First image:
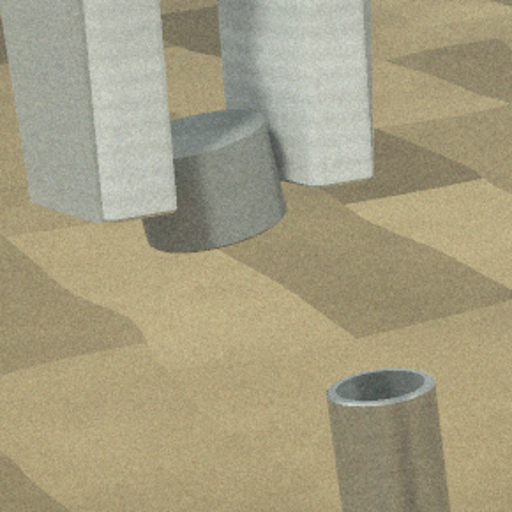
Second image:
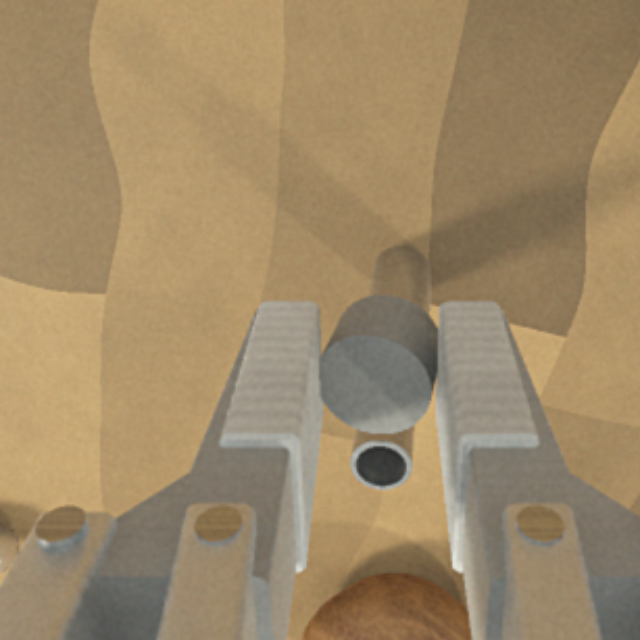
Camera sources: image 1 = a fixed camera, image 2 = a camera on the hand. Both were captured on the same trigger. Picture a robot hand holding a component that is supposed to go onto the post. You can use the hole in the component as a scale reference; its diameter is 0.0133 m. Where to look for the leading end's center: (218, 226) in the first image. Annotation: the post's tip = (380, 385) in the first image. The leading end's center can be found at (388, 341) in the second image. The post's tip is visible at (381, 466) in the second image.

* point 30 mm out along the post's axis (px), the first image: (347, 131)
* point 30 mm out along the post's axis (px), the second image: (367, 595)
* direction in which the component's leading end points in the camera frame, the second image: [0.21, -0.39, 0.90]
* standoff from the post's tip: 13 mm
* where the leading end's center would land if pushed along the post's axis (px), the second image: (393, 303)
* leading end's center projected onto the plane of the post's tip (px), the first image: (232, 320)
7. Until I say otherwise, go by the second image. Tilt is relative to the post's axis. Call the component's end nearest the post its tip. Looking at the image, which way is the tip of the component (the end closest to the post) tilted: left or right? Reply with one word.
right
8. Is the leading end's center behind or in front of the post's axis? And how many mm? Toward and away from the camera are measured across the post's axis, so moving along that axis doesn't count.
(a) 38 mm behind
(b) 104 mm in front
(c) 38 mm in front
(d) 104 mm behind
c
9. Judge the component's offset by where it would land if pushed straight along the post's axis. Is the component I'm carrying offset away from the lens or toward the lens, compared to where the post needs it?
It's offset toward the lens.
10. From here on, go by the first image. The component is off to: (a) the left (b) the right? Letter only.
a
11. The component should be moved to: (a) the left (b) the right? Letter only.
b
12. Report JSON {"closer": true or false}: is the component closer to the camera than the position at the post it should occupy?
{"closer": false}
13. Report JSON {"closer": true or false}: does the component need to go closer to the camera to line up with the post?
{"closer": true}
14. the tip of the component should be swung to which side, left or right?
left
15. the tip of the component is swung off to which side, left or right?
right
